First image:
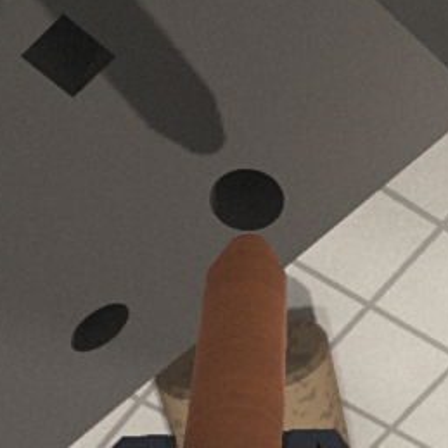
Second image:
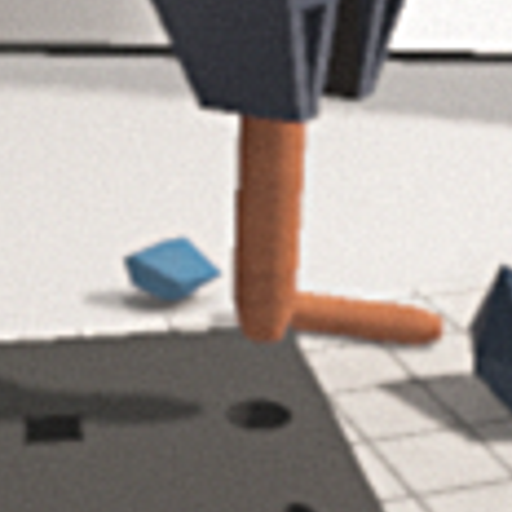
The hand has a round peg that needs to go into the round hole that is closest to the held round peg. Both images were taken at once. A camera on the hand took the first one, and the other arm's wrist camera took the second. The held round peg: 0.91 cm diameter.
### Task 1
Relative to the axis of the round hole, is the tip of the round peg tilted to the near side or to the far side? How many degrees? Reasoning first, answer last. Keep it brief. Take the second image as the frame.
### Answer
Tip at (262, 334)
20 mm back along its center line: (268, 196)
If it were straight, that would be at (264, 197)
The difference has a component of 1.4 px to the far side
At about 2.35 px/mm, that's 1.4 / 2.35 = 0.6 mm
Its rear end leans asin(0.6 / 20) = 2° that way, so its tip points to the near side
Final answer: near side, 2°
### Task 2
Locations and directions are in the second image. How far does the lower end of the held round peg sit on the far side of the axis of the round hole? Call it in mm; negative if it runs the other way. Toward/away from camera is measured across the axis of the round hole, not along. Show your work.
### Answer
The second image: tip at (262, 334), round hole at (258, 415)
The first image: tip at (248, 252), round hole at (247, 200)
Let g be the gap along the axis, d the offset away from the second image's camera, and s the offset to the right in the second image
s ≈ 0.3 mm
In the second image it looks 11.1 mm out along the axis: 0.89 g + 0.46 d = 11.1
In the first image it looks 6.0 mm out along the axis: 0.56 g - 0.57 d + 0.6 s = 6.0
Solving: g = 11.8 mm, d = 1.4 mm
Final answer: 1.4
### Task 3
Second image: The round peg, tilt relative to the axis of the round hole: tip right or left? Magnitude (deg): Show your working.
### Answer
Tip at (262, 334)
20 mm back along its center line: (268, 196)
If it were straight, that would be at (264, 197)
The difference has a component of 4.0 px right
At about 7.48 px/mm, that's 4.0 / 7.48 = 0.5 mm
Its rear end leans asin(0.5 / 20) = 1° that way, so its tip points left
Final answer: left, 1°
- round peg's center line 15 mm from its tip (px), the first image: (241, 340)
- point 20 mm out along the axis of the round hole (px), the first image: (230, 302)
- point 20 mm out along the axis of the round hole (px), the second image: (261, 283)
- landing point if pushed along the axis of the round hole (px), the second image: (260, 410)
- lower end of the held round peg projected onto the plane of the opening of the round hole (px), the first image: (257, 196)
